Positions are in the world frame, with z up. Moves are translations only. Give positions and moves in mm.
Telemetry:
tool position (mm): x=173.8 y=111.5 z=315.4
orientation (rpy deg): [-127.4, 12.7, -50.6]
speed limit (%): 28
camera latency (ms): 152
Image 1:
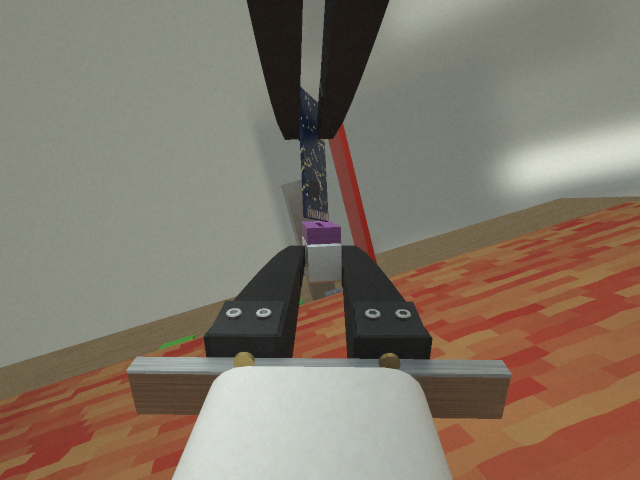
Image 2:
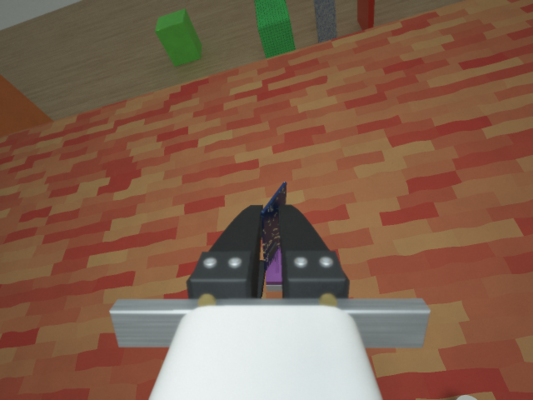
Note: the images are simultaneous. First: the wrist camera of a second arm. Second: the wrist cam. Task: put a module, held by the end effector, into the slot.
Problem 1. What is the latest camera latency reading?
152 ms
